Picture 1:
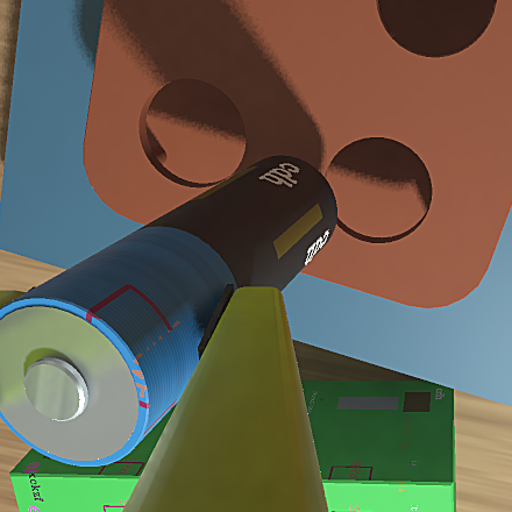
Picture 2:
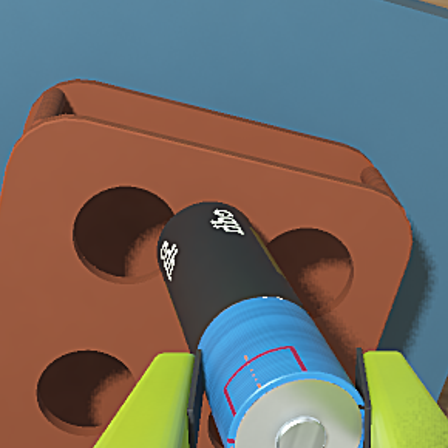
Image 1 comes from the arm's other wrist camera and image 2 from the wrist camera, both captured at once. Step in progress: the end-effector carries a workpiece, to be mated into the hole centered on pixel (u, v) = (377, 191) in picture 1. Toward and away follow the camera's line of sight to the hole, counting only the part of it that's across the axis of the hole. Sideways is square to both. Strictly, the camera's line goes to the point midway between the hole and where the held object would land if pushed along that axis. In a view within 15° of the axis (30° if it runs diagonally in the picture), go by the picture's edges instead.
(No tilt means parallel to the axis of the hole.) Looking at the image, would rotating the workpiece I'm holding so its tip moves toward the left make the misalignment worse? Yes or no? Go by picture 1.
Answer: No

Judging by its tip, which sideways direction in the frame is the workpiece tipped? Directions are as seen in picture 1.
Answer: Right

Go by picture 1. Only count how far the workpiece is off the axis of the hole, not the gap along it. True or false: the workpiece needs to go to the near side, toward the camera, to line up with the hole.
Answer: True

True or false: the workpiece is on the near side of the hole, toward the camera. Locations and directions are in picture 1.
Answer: False

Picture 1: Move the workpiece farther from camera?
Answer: No

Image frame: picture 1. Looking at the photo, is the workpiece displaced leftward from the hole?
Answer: Yes

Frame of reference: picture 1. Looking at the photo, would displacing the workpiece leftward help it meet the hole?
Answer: No
